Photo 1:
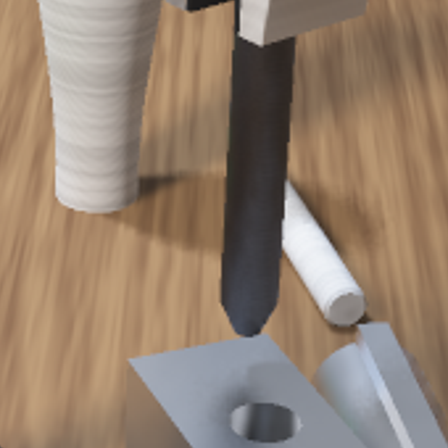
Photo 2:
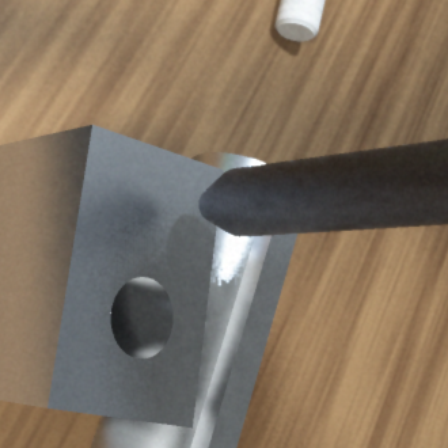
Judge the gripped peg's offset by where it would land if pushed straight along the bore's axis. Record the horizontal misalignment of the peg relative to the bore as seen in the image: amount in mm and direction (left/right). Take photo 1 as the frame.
4.2 mm left
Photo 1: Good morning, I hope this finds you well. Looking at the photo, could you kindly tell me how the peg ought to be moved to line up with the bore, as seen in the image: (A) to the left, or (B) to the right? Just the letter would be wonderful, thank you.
B
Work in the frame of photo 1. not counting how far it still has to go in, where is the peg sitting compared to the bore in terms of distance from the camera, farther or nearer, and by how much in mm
farther, 18.7 mm
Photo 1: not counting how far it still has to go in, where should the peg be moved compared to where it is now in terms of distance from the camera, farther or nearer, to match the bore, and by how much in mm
nearer, 18.7 mm
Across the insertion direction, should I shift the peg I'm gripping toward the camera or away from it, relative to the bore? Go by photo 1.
I should shift it toward the camera.
